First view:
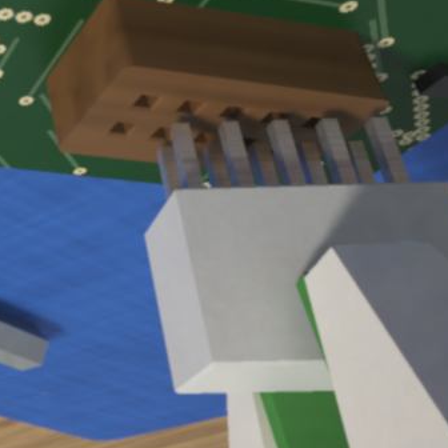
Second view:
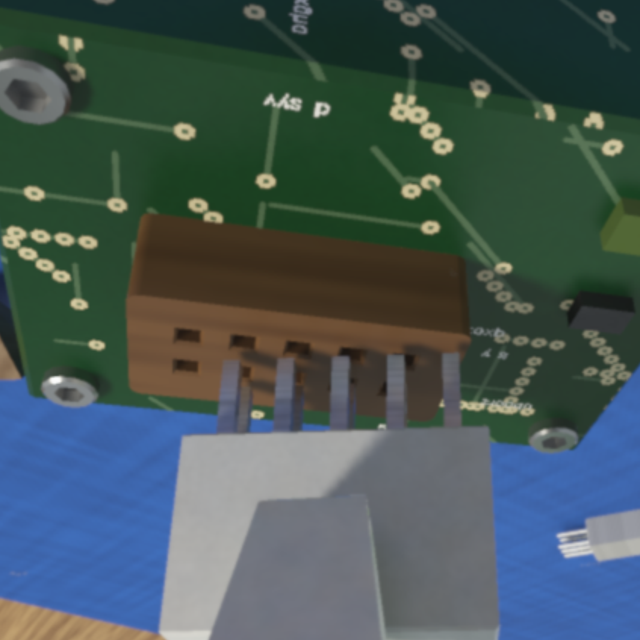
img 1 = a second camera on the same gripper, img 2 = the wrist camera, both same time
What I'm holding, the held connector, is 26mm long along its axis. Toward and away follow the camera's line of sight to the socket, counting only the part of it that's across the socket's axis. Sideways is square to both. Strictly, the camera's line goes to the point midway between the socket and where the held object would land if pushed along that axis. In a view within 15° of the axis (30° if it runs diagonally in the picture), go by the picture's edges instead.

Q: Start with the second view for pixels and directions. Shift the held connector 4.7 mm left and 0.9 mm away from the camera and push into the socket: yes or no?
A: No. Tilt the held connector's rear end 4° towards the camera, pivoting on its leading end. Turn it 16° clockwise, as seen from its rear end. Then make that move, and push it straight in.

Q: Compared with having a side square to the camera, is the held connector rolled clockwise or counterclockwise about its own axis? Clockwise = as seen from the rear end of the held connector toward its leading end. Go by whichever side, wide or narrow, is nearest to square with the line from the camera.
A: Counterclockwise
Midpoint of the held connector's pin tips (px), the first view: [267, 135]
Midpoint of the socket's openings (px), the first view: [218, 127]
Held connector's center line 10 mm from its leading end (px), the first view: [291, 220]
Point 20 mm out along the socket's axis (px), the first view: [271, 298]
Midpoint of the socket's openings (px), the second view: [295, 365]
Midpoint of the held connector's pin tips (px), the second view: [344, 374]
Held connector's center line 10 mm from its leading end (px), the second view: [341, 470]
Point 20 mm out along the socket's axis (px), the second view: [284, 559]
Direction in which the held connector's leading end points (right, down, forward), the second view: [-0.01, -0.88, 0.48]
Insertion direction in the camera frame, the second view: [-0.02, -0.85, 0.53]
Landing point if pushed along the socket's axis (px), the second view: [344, 361]
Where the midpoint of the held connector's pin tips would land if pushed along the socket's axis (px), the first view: [263, 124]

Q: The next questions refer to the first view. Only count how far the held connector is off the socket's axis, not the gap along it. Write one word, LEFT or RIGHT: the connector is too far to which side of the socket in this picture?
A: RIGHT

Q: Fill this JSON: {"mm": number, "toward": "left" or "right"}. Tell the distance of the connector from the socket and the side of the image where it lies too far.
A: {"mm": 4.3, "toward": "right"}
